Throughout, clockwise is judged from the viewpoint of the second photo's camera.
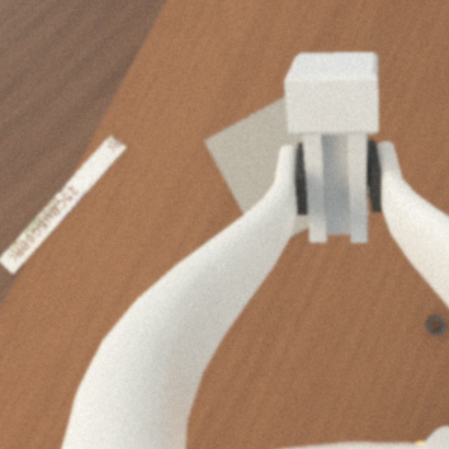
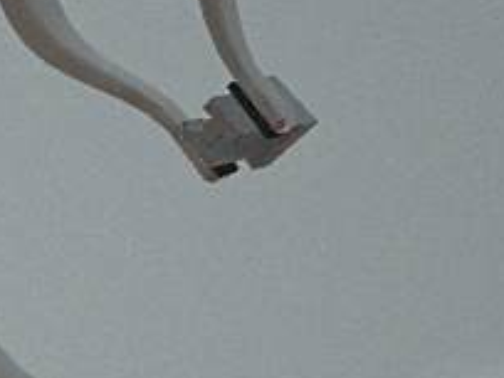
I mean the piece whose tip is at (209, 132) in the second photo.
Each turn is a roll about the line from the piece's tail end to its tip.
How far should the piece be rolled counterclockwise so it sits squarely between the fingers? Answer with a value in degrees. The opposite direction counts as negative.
-4
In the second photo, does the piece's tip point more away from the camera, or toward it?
Toward
